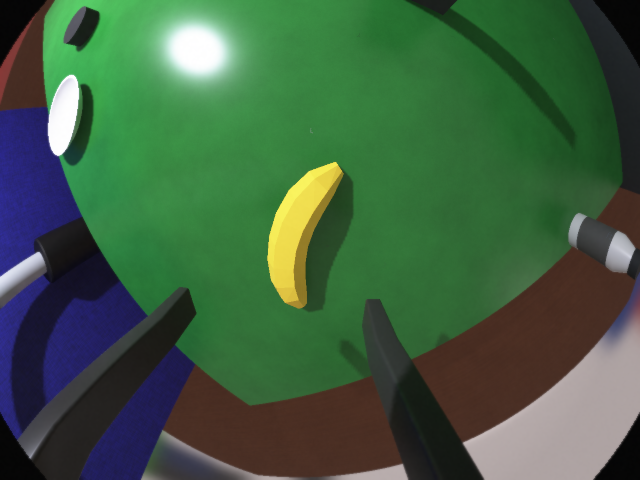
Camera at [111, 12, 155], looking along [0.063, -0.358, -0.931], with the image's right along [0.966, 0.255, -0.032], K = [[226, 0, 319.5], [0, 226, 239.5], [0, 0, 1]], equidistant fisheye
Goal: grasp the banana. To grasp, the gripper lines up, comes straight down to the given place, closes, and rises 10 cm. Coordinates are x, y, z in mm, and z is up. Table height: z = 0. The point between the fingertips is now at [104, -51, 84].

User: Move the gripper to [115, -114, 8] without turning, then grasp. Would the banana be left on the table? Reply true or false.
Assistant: true

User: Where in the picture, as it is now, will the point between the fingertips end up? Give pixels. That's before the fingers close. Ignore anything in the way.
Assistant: [292, 312]

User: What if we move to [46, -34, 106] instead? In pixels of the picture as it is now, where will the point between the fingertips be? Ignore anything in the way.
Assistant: [117, 260]

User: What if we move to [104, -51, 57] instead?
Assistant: [281, 277]

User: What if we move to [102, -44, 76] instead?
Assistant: [273, 284]

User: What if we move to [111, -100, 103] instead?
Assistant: [266, 404]

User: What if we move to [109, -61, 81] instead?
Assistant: [278, 324]

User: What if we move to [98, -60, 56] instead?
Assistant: [268, 287]

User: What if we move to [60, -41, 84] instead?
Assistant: [177, 261]

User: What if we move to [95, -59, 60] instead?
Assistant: [261, 289]
